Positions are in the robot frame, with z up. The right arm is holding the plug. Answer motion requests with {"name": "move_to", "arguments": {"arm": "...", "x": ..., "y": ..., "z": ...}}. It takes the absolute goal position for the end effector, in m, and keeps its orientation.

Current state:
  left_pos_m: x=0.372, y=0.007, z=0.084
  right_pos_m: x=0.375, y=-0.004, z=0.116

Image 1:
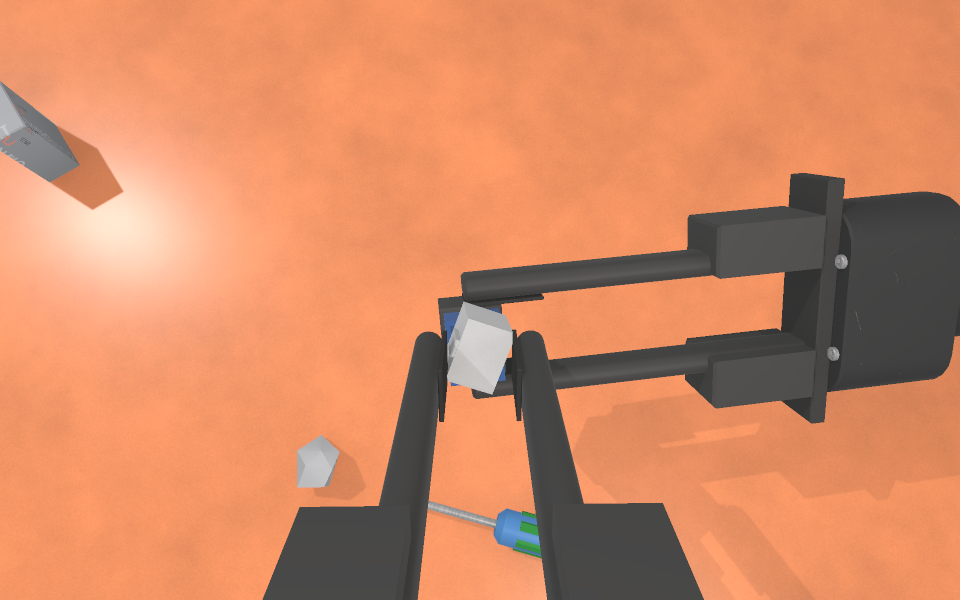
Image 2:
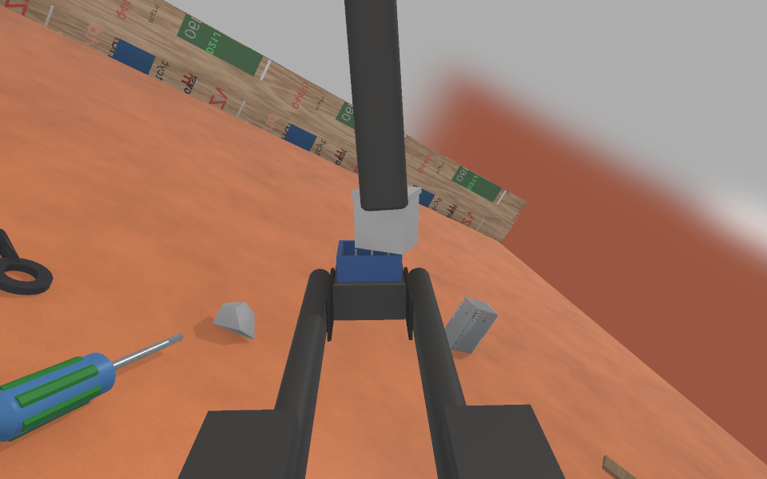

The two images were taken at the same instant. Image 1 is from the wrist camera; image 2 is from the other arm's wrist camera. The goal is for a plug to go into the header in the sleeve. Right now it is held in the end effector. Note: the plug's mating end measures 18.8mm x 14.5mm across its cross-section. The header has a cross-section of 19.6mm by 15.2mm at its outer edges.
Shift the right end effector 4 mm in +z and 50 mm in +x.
{"name": "move_to", "arguments": {"arm": "right", "x": 0.425, "y": -0.004, "z": 0.120}}
